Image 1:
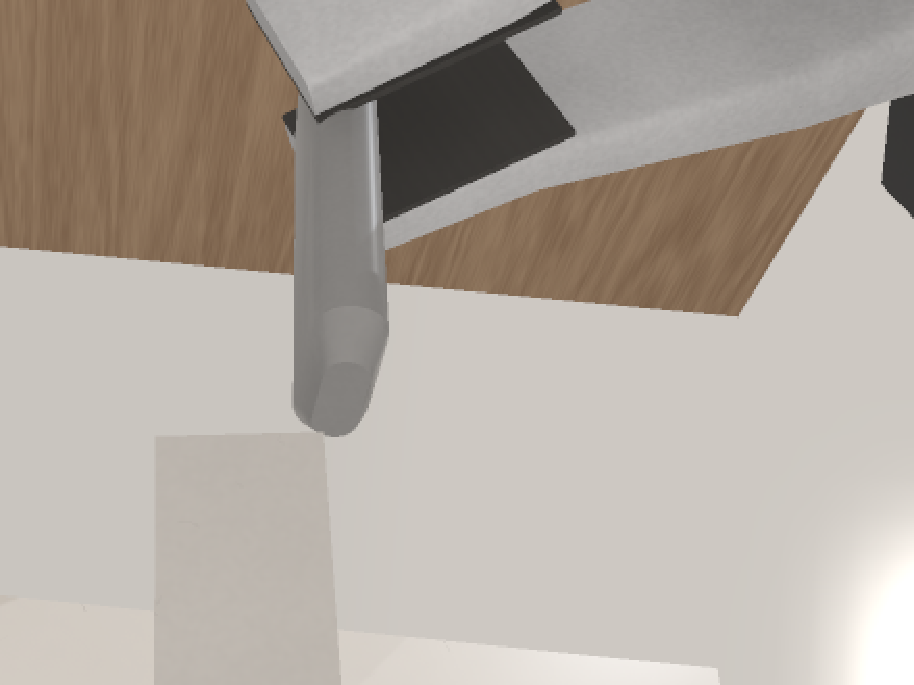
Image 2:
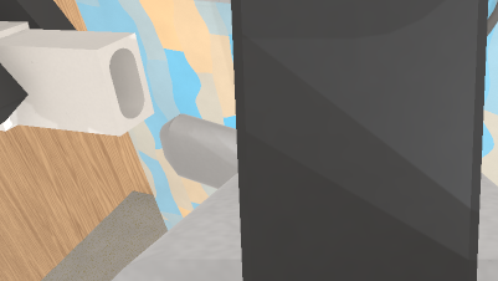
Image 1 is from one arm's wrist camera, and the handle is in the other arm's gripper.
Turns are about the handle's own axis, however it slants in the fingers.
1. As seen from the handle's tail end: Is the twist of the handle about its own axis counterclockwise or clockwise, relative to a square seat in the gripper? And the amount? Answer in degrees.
counterclockwise, 22°
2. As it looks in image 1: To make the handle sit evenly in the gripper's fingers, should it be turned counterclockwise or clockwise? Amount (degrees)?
counterclockwise, 22°
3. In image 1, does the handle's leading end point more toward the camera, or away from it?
toward
